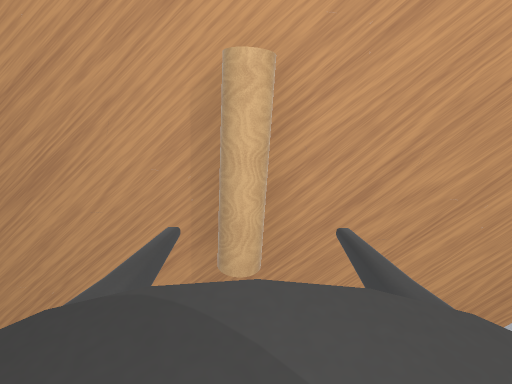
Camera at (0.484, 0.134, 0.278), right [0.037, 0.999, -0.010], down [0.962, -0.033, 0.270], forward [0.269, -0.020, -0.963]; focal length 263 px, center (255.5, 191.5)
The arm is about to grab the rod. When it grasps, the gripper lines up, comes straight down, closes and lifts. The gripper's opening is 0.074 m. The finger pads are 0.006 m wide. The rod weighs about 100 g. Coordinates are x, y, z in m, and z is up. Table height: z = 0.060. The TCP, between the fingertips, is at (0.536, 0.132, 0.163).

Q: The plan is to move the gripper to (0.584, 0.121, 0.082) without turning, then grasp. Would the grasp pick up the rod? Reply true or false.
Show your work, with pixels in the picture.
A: Open fingertips: (201, 244) and (291, 245)
Their height above the table: 0.022 m
Way in: clear.
The fingers overlap it by 0.015 m from their tips.
Width at the pads: 0.035 m
Once gripped, the pads press on it about 15° from head-on.
Weight: about 100 g
Center of mass: (243, 170), 0.061 m horizontally from the middle of where it's gripped
The pads can hold that.
Answer: true
